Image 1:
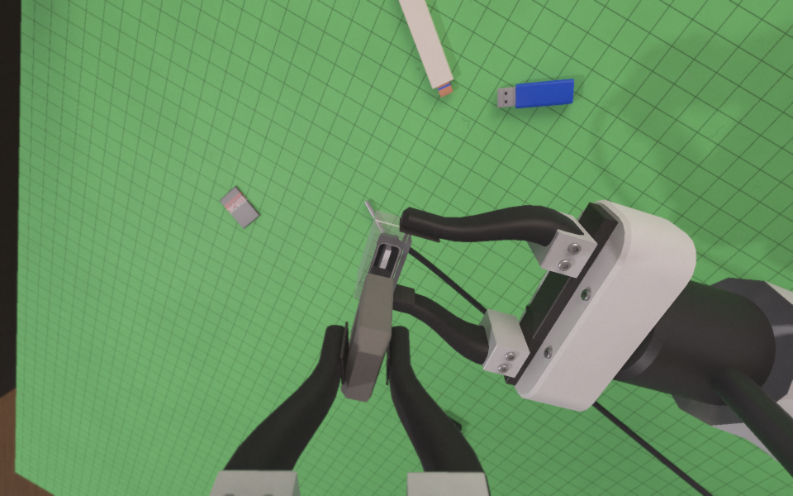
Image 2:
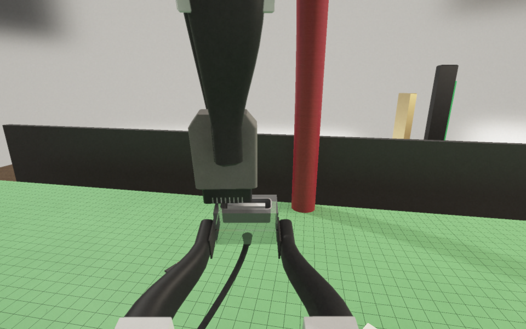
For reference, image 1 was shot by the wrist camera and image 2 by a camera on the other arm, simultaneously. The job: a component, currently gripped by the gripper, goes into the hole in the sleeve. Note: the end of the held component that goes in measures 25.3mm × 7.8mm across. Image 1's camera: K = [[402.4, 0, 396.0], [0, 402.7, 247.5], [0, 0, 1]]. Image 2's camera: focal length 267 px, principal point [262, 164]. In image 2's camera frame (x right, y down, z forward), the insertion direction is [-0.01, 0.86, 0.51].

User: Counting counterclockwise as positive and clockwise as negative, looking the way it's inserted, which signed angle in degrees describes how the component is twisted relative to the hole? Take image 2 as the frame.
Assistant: 2°

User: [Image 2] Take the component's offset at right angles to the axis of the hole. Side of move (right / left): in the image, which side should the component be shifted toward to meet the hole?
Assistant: Right

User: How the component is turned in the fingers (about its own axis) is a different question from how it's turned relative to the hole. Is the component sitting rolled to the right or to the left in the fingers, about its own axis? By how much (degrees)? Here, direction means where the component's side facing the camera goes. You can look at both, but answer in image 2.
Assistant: left, 13°

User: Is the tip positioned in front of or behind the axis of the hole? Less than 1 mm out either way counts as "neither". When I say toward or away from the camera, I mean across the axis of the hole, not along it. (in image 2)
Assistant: behind

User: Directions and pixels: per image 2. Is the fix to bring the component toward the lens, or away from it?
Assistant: Toward the lens, 1.8 mm.
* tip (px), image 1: [373, 291]
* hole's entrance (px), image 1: [381, 271]
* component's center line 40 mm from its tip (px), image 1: [365, 359]
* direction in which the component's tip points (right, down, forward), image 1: [0.02, -0.48, 0.88]
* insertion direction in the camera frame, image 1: [-0.01, -0.49, 0.87]
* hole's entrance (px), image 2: [246, 203]
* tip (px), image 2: [228, 199]
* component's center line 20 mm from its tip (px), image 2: [226, 166]
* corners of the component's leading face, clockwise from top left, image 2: [205, 195], [251, 194], [252, 203], [203, 204]
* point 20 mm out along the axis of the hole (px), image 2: [245, 171]
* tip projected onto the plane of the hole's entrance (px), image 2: [228, 202]
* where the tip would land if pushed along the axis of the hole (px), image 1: [373, 289]

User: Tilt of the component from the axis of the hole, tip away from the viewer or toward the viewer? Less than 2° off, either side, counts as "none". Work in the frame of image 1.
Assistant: none
